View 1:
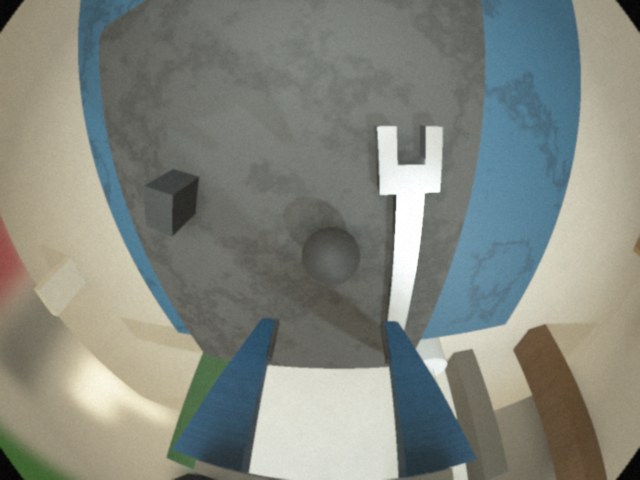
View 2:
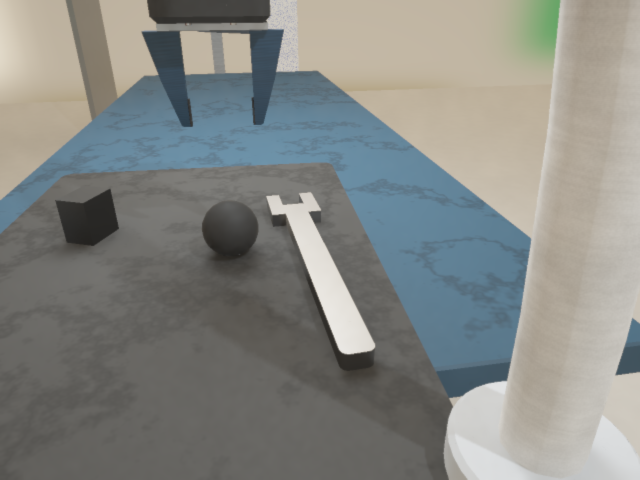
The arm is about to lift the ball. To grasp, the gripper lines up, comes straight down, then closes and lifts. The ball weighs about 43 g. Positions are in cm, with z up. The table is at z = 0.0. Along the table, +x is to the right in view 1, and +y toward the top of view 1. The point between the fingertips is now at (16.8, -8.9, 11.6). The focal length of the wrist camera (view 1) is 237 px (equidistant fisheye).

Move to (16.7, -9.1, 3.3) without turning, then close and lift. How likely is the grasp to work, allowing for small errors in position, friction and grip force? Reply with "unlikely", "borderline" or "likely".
unlikely

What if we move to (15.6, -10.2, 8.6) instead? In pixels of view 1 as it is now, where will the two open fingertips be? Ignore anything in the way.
(271, 296) and (352, 299)

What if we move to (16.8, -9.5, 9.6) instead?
(285, 302) and (374, 303)
